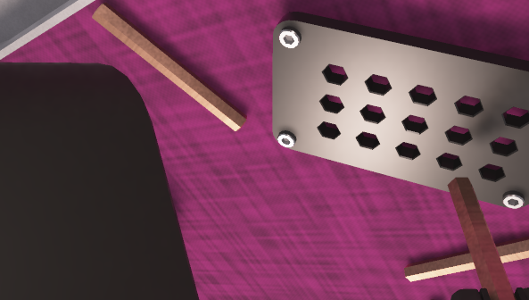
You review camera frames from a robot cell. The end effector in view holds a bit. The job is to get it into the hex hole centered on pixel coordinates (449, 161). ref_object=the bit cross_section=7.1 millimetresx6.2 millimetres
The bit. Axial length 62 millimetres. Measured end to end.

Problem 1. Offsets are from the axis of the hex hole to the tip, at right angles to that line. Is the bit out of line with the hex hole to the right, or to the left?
right

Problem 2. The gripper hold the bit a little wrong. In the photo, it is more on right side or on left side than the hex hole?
Right side

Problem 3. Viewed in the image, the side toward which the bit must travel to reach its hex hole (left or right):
Left

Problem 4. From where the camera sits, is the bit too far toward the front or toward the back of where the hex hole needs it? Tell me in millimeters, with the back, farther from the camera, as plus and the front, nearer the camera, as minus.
-3 mm

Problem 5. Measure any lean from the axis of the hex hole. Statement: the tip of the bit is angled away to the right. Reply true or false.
false

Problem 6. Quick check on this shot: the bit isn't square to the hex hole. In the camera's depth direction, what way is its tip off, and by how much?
Away from the camera, 3.8°

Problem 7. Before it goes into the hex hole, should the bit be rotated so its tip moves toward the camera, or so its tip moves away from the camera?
It should be rotated so its tip moves toward the camera.
